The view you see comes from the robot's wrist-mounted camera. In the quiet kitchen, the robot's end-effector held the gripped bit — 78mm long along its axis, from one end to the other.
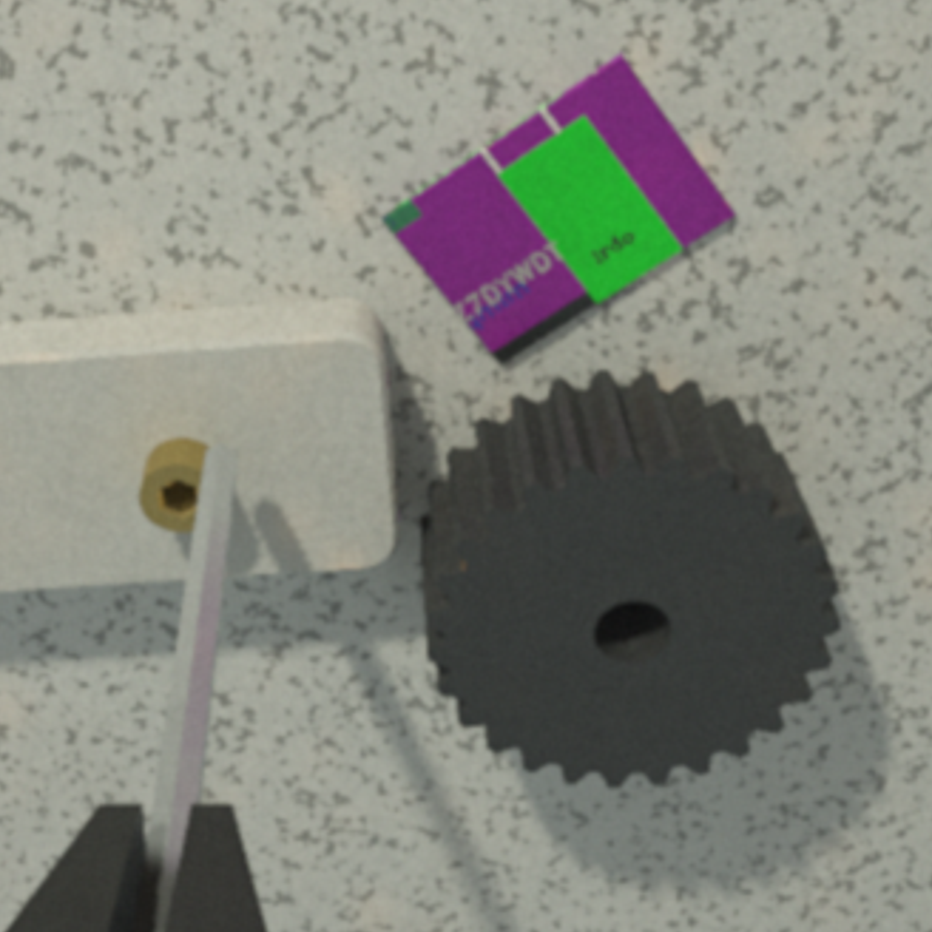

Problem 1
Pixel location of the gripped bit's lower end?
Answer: (221, 457)
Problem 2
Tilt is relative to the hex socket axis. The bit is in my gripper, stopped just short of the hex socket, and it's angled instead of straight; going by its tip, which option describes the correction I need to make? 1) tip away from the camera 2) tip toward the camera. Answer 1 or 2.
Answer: 2
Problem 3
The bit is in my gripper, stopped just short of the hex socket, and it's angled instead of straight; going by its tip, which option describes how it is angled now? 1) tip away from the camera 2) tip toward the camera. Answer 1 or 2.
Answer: 1
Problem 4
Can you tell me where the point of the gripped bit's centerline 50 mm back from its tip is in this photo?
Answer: (188, 716)
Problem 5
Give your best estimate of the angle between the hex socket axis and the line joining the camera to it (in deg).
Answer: 34.9°
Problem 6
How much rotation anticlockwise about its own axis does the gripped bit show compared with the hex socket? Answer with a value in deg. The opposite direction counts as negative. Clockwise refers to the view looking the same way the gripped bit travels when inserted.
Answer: -3.8
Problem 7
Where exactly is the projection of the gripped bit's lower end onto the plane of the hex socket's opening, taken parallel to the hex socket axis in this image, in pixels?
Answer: (222, 455)
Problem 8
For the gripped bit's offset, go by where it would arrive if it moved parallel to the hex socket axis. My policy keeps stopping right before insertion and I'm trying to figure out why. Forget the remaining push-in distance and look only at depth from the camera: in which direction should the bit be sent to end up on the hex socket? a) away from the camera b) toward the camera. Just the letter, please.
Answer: a
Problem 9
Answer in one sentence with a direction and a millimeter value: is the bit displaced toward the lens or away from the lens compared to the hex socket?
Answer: It is displaced 7.0 mm toward the lens.
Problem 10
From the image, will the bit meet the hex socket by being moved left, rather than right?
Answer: Yes
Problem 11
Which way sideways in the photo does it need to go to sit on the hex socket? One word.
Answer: left
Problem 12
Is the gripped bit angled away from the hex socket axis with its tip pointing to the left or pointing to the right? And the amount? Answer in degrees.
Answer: left, 0.2°
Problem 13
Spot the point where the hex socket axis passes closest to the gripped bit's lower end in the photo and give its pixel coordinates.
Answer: (179, 500)
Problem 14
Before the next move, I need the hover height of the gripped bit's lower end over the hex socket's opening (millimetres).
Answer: 0.3 mm
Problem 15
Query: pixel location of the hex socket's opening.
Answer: (179, 499)
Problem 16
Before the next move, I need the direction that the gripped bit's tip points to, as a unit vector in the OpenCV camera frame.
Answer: [-0.02, -0.34, 0.94]
